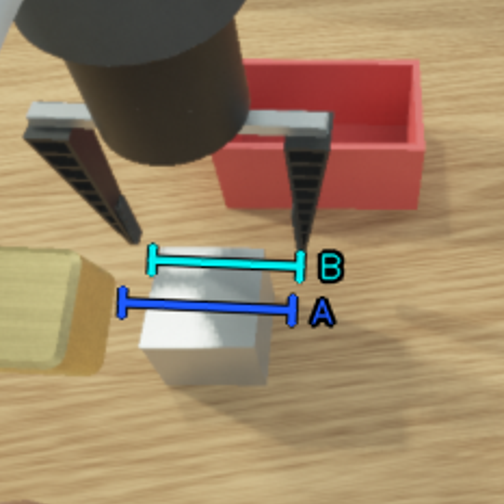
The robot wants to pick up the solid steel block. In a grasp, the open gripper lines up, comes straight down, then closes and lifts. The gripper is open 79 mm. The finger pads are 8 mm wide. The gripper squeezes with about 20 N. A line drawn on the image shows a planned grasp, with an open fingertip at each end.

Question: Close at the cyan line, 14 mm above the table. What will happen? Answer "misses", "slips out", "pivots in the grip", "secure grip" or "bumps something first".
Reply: misses
